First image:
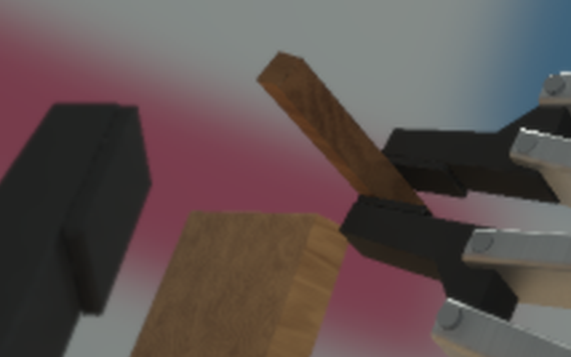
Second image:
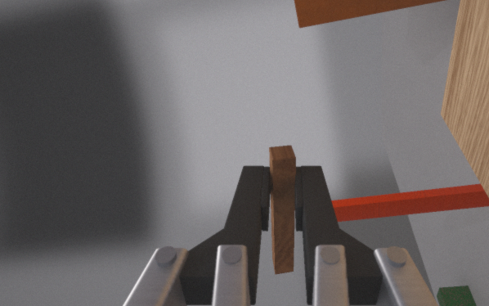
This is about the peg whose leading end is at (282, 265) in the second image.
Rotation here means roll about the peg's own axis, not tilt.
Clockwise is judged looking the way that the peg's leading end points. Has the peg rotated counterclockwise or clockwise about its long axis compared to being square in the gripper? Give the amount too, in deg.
Counterclockwise, 10 degrees
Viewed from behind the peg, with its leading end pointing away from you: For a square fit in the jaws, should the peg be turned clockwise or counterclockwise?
Clockwise
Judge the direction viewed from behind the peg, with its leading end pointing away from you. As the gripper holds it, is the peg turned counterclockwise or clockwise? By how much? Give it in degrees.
Counterclockwise, 10 degrees
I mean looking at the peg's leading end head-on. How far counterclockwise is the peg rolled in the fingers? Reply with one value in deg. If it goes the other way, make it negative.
-10
